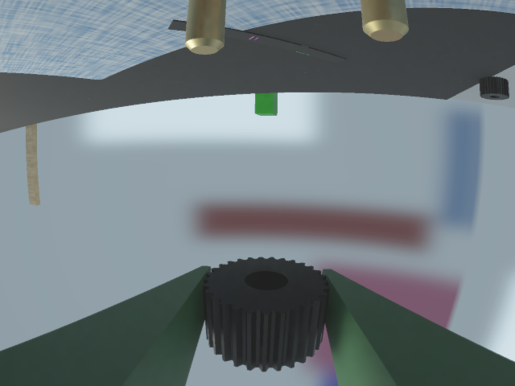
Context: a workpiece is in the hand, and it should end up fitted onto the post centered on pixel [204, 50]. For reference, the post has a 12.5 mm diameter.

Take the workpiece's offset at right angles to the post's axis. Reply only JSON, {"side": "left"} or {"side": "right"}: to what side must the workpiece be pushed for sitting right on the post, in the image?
{"side": "left"}
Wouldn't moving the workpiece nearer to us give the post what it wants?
No
